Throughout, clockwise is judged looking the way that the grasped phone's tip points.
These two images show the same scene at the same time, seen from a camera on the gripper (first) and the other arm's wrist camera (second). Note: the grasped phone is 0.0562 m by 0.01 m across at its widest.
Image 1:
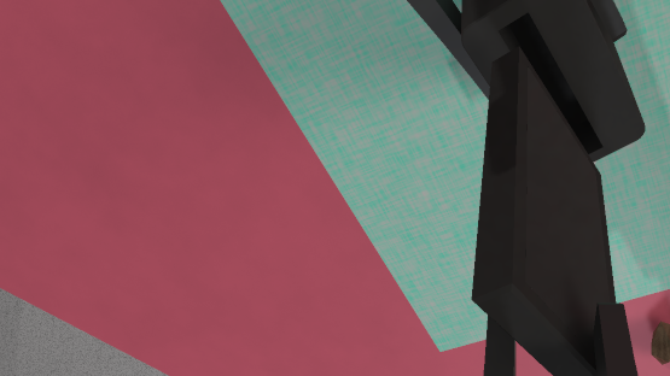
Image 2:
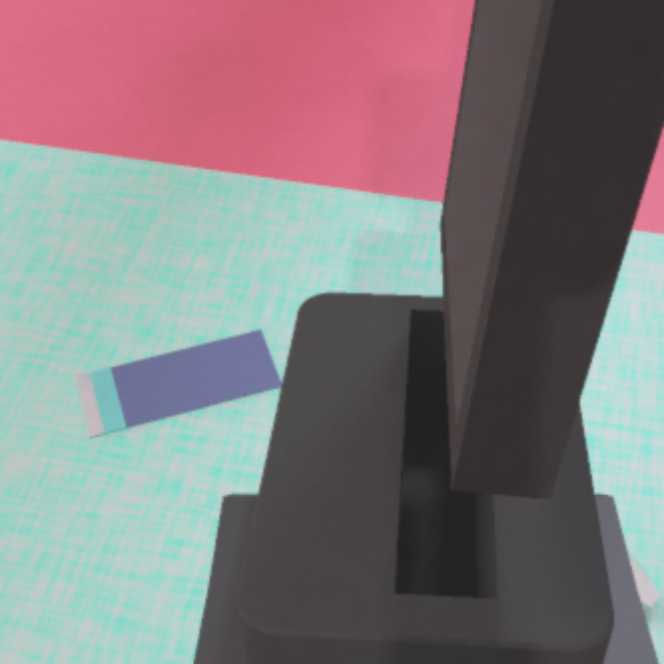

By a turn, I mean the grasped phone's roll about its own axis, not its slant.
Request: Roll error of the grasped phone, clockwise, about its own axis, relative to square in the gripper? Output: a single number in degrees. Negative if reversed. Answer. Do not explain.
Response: -31
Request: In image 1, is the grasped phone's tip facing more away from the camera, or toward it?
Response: Away
